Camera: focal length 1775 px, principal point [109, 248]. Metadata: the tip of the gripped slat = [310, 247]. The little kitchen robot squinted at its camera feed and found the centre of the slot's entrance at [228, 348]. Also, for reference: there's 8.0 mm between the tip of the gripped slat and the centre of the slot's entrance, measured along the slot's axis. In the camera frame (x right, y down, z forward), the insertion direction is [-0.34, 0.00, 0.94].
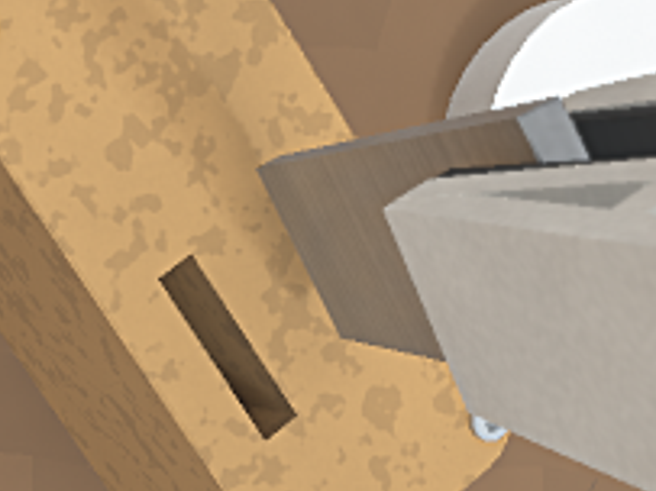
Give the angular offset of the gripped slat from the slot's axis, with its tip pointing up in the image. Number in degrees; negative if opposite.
+1
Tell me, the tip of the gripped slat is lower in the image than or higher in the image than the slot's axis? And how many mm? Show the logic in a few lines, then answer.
Tip at [310, 247], slot at [228, 348]
Gap along the axis ≈ 8.0 mm
Pushed straight in, it lands at [280, 247]
Its miss has a component of 104.5 px up in the image
Scale that way ≈ 8.31 px/mm
Offset = 104.5 / 8.31 = 12.6 mm
Final answer: 12.6 mm higher
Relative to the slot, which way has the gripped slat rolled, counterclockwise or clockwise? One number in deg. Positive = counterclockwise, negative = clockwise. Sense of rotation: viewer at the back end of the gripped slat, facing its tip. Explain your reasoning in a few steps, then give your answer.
Across its tip, its midline runs from [267, 162] to [352, 331]
Matched to the slot, that would run from [256, 168] to [363, 324]
So it's rolled about 8° clockwise
Final answer: -8
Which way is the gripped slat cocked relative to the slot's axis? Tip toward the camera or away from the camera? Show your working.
Tip at [310, 247]
30 mm back along its center line: [379, 248]
If it were straight, that would be at [442, 247]
The difference has a component of 59.3 px toward the camera
At about 8.81 px/mm, that's 59.3 / 8.81 = 6.7 mm
Its back end leans asin(6.7 / 30) = 13° that way, so its tip points away from the camera
Final answer: Away
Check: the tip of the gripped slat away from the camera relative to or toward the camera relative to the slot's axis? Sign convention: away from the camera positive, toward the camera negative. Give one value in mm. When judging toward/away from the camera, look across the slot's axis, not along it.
+6.0
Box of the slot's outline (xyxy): [157, 253, 297, 441]
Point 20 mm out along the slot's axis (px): [302, 358]
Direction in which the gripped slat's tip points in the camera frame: [-0.12, -0.01, 0.99]
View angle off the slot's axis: 24°
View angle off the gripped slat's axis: 13°
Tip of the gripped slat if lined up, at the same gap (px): [256, 352]
